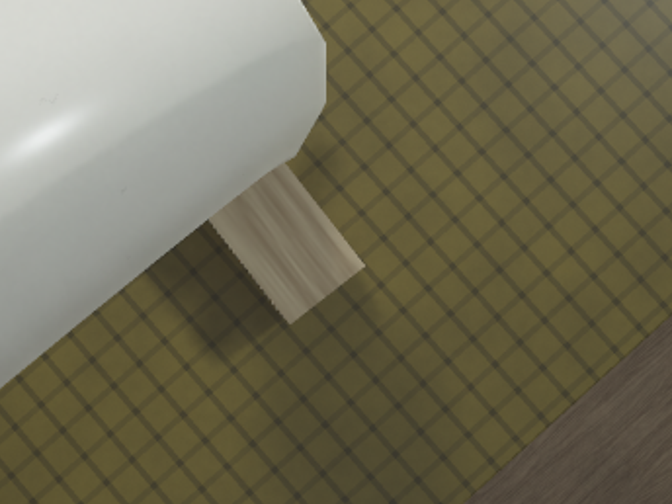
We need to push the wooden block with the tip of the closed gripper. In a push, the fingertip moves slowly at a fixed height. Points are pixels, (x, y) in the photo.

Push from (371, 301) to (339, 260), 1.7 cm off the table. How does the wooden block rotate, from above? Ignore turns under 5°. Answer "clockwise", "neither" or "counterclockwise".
counterclockwise

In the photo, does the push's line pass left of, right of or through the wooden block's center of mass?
Right of it
